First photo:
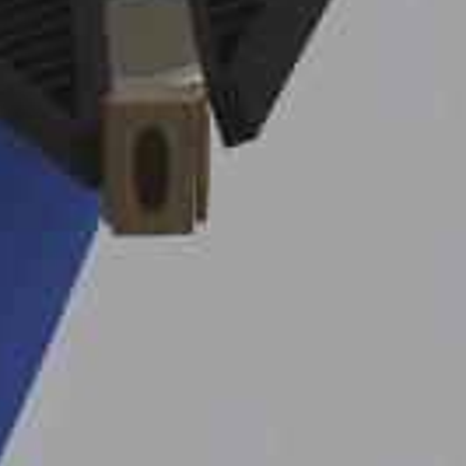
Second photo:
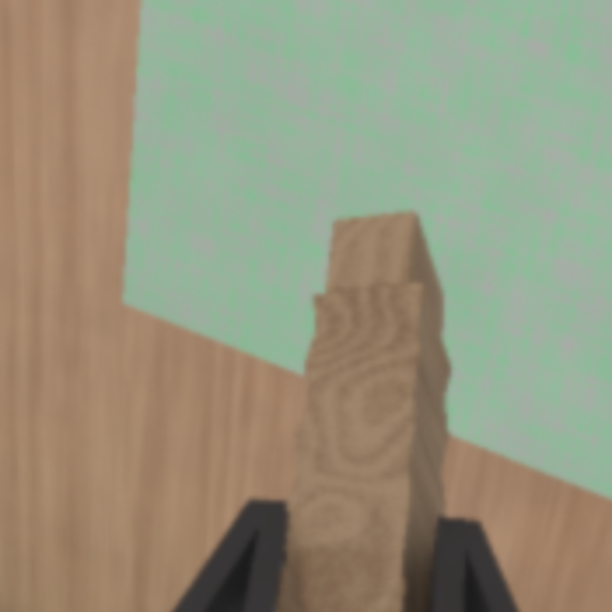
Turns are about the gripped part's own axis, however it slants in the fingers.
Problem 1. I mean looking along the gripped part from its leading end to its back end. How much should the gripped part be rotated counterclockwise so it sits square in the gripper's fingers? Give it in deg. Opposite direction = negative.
+17
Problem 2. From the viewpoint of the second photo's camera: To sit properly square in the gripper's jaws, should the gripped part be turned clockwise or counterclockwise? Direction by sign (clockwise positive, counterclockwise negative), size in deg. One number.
+17
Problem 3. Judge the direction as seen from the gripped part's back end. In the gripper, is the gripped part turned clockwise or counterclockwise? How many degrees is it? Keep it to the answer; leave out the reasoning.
counterclockwise, 17°
